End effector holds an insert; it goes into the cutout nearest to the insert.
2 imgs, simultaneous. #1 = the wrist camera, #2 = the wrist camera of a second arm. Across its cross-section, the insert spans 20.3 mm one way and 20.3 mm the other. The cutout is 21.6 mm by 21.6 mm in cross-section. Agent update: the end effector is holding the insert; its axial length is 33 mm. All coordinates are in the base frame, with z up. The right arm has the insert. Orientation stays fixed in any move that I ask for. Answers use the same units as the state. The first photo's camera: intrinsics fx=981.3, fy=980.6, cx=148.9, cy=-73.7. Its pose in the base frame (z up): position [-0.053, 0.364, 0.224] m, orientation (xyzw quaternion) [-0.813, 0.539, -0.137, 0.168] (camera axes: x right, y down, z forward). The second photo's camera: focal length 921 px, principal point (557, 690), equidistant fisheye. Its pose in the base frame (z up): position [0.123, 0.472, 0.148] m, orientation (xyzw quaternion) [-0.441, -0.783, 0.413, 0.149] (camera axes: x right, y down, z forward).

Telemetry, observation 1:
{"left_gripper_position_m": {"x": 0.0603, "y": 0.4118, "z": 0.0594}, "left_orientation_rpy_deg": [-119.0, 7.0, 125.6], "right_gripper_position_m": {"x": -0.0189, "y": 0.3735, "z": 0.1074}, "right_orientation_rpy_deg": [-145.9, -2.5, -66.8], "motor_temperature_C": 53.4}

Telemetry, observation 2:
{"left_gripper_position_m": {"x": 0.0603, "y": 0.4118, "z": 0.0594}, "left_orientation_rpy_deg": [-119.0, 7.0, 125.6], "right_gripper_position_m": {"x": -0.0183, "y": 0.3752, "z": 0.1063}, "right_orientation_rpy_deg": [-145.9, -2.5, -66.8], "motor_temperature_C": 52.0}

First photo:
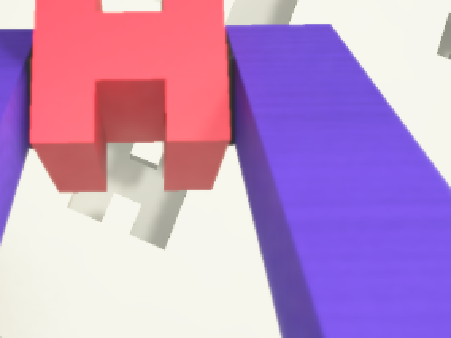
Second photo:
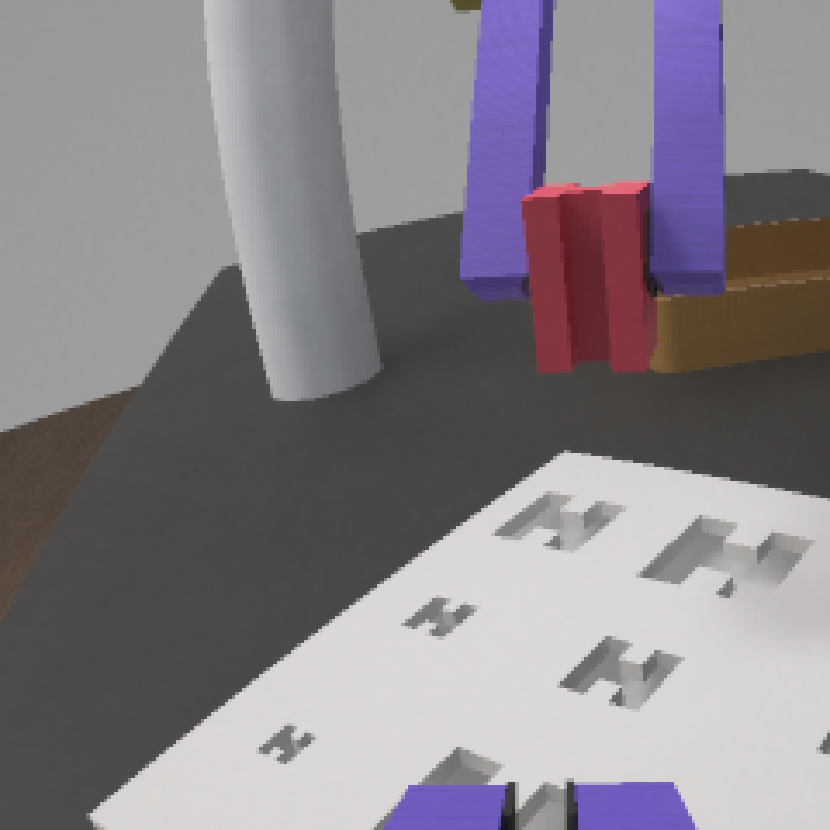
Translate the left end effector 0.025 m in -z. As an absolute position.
{"x": 0.0603, "y": 0.4118, "z": 0.0344}
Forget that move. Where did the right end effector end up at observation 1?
{"x": -0.0189, "y": 0.3735, "z": 0.1074}
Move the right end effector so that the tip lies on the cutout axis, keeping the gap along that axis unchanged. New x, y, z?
{"x": -0.0126, "y": 0.3751, "z": 0.1063}
